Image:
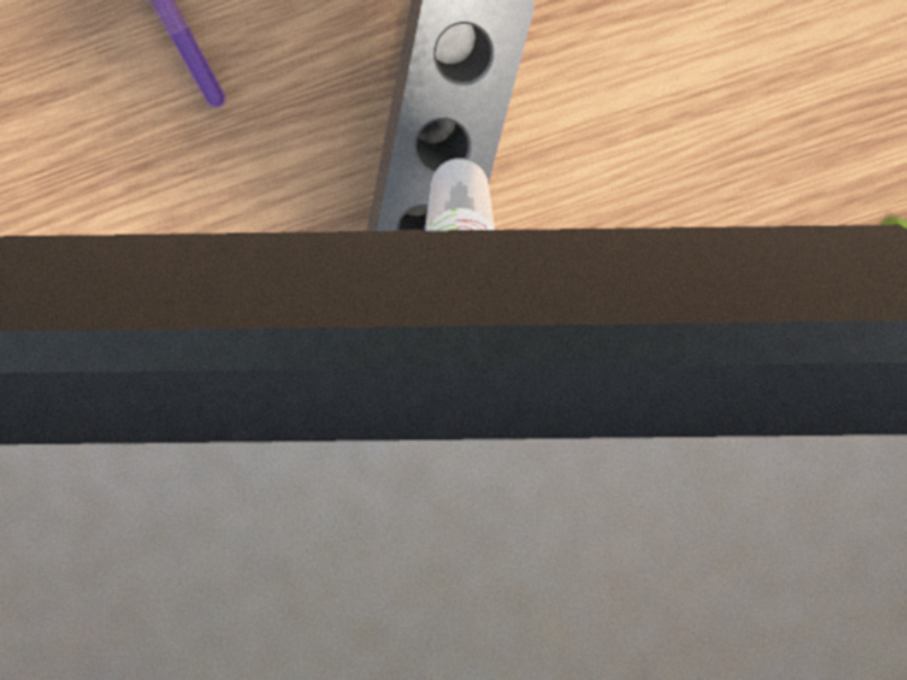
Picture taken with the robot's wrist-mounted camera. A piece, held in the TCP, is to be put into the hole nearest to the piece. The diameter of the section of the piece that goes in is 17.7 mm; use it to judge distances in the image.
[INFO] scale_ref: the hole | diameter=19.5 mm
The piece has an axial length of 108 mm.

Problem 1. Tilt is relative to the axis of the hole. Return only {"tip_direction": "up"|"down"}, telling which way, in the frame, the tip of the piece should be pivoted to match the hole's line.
{"tip_direction": "up"}

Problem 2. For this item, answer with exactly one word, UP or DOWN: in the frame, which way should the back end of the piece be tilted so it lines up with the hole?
DOWN

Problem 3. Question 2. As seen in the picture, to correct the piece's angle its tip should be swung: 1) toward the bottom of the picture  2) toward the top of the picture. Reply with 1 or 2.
2

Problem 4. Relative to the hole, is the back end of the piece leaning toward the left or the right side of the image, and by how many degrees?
Toward the left side, 6 degrees
